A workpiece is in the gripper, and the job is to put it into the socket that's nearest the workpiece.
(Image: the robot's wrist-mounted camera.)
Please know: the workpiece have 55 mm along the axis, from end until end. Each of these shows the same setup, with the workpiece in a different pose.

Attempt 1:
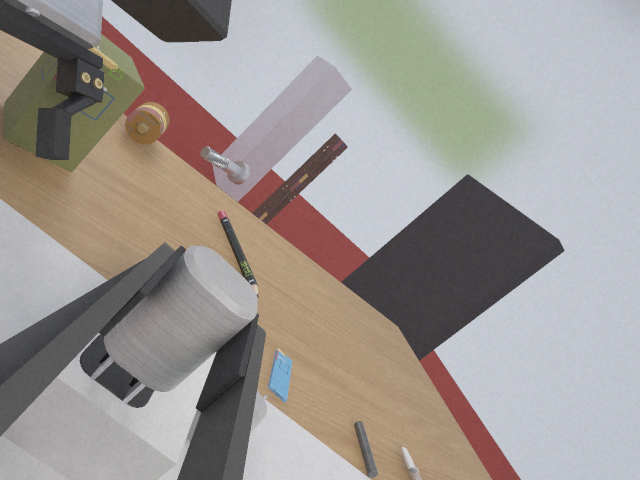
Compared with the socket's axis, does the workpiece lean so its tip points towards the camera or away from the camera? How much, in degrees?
0 degrees
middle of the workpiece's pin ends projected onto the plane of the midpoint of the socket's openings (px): (109, 387)
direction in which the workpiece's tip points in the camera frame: [-0.73, 0.65, 0.21]

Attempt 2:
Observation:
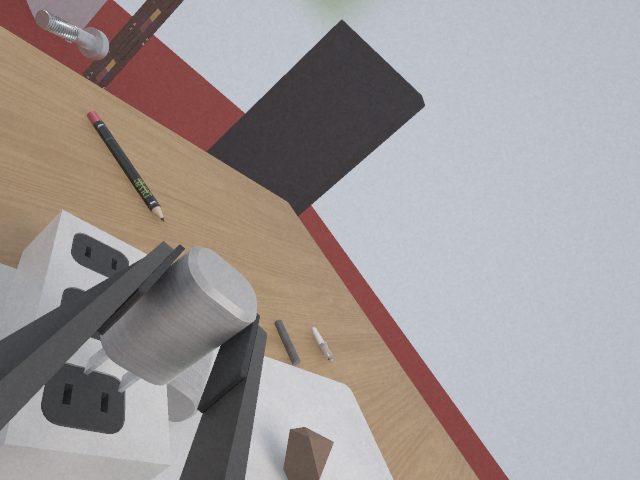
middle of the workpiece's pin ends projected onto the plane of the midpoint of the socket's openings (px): (87, 390)
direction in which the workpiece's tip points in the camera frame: [-0.78, 0.58, 0.22]
